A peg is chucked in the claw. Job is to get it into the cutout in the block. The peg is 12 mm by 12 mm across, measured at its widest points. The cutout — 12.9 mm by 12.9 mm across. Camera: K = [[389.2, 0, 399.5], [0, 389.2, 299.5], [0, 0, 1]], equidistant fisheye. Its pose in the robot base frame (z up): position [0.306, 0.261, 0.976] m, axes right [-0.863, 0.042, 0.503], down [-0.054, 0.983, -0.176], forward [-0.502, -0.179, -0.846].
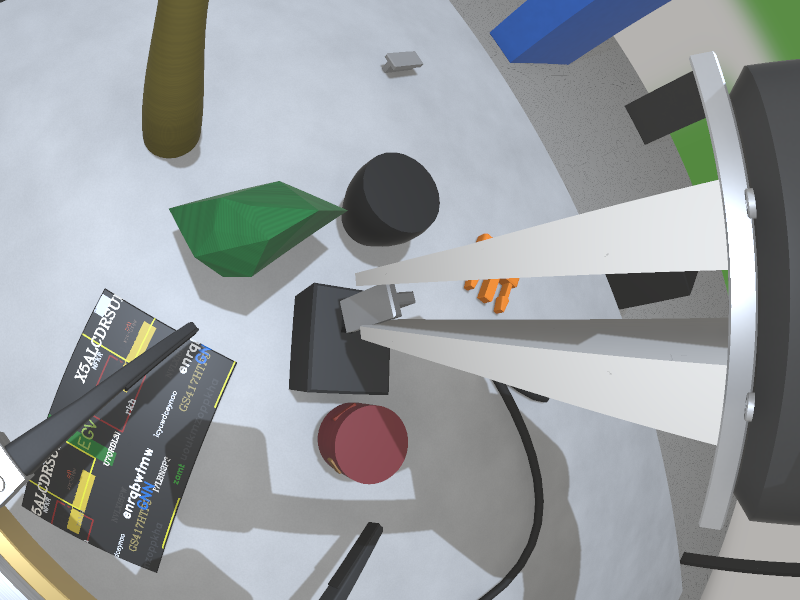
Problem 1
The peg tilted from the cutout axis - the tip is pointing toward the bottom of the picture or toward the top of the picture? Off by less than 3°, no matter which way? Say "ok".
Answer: ok
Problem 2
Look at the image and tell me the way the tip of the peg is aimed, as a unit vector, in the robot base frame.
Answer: [0.24, 0.10, -0.97]
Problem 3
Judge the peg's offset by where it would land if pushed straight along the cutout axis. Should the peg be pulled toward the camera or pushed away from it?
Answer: pushed
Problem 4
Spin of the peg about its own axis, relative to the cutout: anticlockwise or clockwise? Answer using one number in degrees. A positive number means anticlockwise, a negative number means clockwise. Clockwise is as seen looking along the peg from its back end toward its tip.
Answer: 14.9
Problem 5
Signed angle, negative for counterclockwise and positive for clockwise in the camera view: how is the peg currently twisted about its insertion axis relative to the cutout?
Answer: -14.9°
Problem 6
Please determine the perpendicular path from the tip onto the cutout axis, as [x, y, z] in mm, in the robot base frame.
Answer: [-4.0, -0.3, 0.0]
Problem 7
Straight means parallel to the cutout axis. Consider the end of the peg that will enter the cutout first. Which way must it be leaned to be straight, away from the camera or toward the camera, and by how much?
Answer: Away from the camera, 14.9°
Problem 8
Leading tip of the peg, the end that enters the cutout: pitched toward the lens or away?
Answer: Toward the lens
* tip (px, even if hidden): (354, 315)
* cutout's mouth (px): (357, 317)
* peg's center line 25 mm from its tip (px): (400, 298)
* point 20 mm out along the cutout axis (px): (380, 310)
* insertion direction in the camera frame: [-0.50, 0.18, 0.85]
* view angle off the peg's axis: 40.0°
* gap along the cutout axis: 6.5 mm
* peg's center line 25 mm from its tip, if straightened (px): (385, 305)
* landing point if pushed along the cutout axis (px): (347, 318)
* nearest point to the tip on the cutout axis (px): (364, 315)
